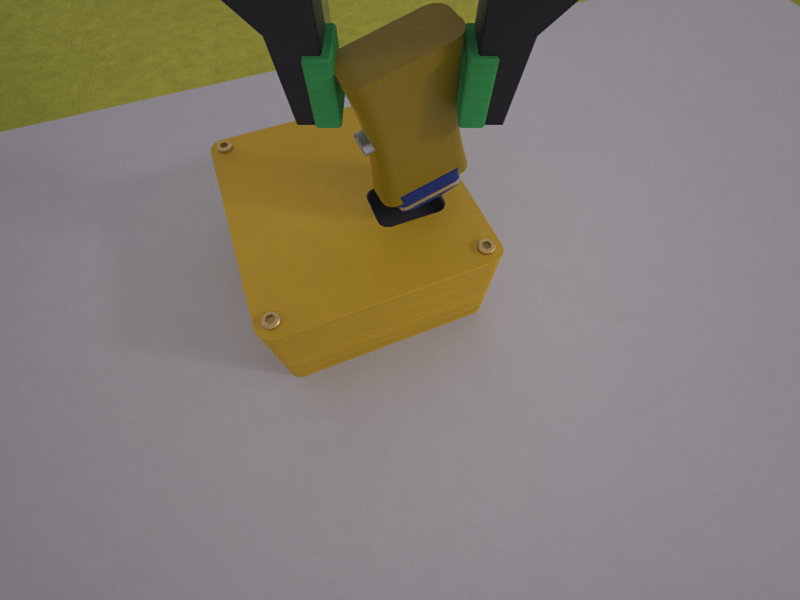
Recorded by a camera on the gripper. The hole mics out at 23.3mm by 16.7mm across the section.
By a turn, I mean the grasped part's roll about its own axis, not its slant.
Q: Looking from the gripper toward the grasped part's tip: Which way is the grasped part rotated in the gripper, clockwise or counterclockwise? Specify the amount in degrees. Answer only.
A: counterclockwise, 26 deg

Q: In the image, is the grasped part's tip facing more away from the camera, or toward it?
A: away

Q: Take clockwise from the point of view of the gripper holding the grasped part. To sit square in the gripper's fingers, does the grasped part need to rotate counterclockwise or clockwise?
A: clockwise
